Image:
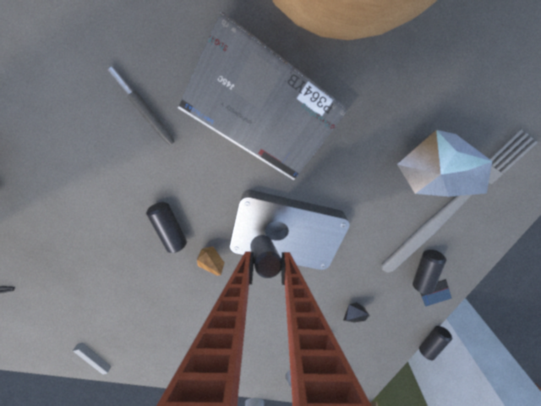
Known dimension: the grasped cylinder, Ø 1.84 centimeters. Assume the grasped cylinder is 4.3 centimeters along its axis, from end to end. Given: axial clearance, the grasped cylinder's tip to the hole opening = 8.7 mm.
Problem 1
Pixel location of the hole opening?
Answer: (276, 231)

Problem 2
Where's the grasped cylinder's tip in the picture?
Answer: (261, 245)

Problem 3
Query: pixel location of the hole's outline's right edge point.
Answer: (288, 231)

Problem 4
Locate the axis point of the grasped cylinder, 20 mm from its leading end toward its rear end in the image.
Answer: (264, 253)

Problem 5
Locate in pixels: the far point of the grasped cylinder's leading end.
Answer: (261, 253)

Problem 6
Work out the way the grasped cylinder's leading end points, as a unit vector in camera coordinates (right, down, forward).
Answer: [-0.15, -0.15, 0.98]

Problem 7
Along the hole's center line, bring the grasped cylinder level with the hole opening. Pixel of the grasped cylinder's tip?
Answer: (261, 238)

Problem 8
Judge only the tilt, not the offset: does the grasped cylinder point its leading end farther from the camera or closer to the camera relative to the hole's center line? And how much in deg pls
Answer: 21° farther

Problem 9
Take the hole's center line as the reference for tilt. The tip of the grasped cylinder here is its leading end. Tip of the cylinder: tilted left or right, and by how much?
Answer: Left by 9°

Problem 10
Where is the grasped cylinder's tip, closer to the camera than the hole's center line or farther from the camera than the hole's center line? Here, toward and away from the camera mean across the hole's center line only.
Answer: Farther

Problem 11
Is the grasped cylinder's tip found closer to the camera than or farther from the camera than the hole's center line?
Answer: Farther
